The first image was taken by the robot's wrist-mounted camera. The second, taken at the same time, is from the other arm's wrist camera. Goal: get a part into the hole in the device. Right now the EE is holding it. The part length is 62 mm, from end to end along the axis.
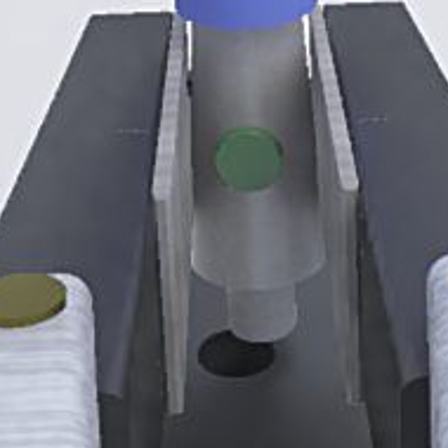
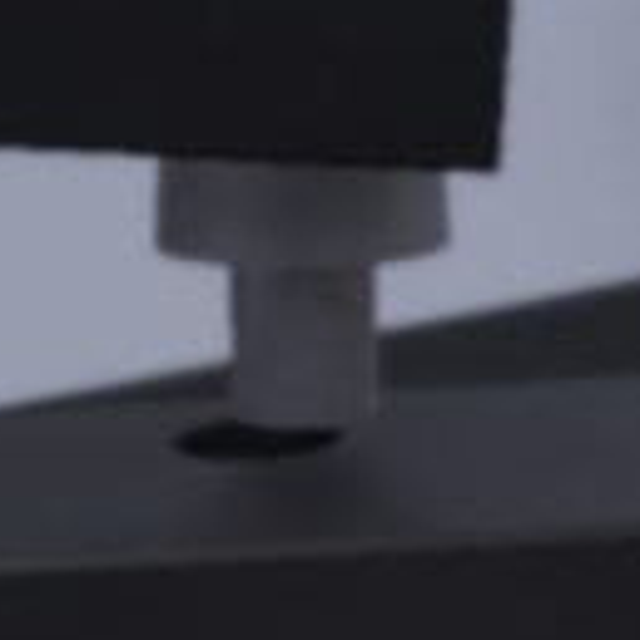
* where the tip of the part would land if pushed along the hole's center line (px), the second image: [306, 449]
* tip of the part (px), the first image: [262, 324]
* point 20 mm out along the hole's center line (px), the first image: [231, 140]
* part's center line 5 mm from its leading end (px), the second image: [302, 288]
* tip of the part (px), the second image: [304, 413]
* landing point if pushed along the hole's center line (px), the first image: [262, 339]

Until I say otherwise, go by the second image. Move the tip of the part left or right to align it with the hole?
left
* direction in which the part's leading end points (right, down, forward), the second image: [0.00, 0.97, 0.22]
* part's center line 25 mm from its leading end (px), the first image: [248, 50]
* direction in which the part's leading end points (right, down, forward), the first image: [0.04, 0.94, 0.33]
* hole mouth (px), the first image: [236, 352]
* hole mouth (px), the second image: [256, 438]

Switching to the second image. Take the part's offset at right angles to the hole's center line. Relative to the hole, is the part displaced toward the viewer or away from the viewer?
Toward the viewer

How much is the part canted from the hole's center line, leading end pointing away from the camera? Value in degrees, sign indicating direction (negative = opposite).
-2

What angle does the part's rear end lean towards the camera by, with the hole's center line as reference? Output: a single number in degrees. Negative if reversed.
-2
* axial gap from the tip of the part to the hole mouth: 1.5 mm
